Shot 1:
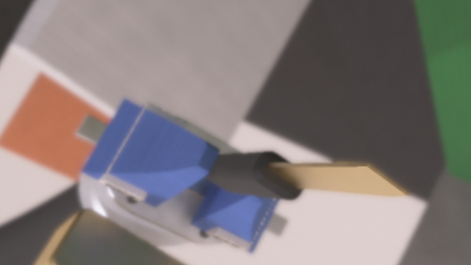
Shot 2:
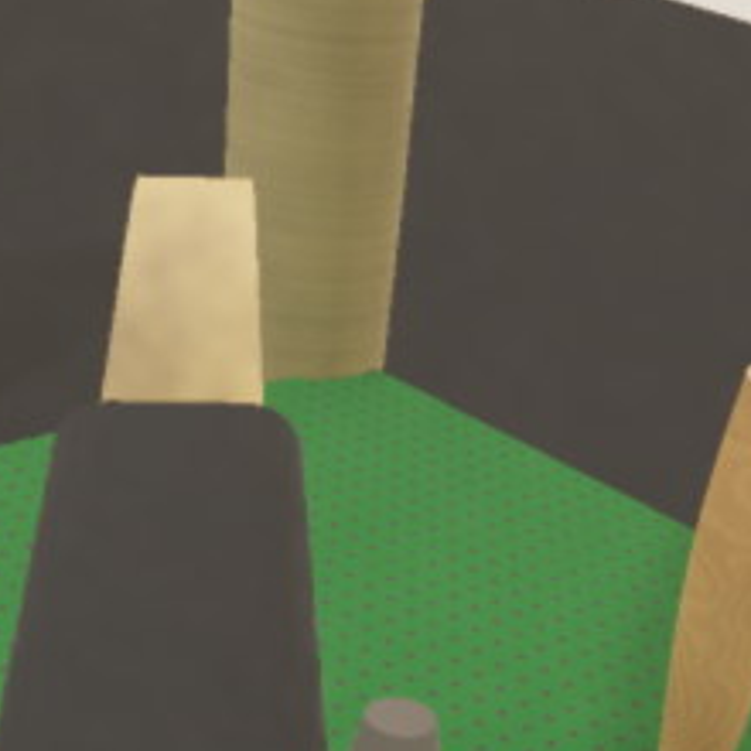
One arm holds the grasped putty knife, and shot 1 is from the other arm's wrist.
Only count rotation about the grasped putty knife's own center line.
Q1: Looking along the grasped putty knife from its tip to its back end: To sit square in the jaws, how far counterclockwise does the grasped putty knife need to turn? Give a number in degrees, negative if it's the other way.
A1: 4.1
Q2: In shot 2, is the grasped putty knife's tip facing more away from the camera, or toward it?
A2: away
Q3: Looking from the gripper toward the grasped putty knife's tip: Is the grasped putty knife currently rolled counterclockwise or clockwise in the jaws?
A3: counterclockwise
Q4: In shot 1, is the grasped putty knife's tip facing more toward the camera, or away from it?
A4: toward
